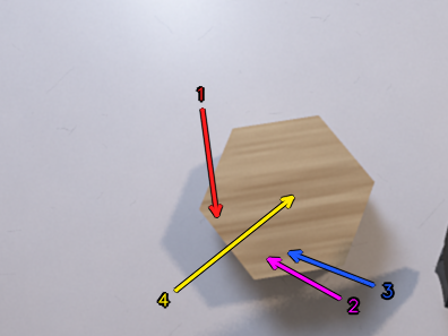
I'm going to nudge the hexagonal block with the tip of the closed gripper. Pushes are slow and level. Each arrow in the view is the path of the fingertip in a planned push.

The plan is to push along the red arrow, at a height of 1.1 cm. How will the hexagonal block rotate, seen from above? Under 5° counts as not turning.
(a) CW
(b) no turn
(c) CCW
c
